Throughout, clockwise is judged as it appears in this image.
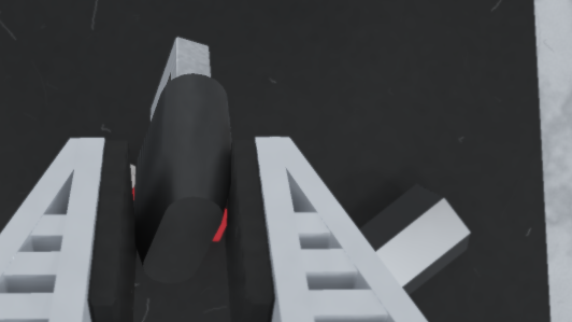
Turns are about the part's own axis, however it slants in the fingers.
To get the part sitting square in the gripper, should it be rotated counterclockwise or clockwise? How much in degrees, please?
18° counterclockwise
